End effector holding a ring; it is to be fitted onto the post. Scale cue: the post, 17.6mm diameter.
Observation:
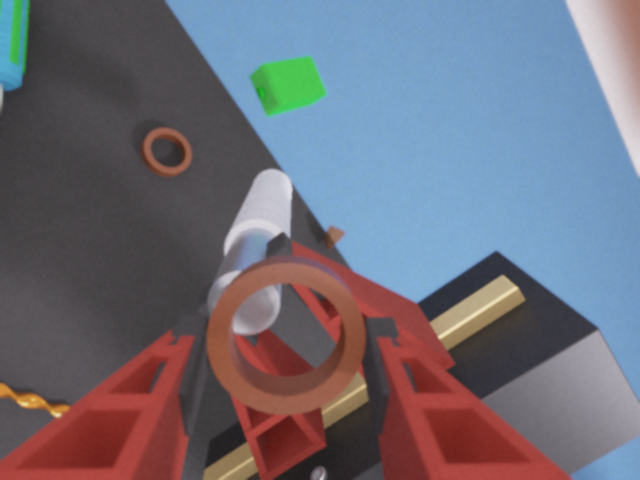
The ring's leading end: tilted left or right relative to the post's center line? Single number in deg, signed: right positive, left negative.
1
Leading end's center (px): [287, 325]
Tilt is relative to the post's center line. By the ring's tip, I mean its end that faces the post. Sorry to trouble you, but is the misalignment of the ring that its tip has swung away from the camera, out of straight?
Yes
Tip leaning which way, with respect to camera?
Away from the camera.
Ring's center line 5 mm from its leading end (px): [287, 334]
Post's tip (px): [242, 307]
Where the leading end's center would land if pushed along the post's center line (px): [287, 310]
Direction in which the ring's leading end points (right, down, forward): [-0.06, -0.12, 0.99]
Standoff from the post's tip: 7.2 mm
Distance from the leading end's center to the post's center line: 10.8 mm
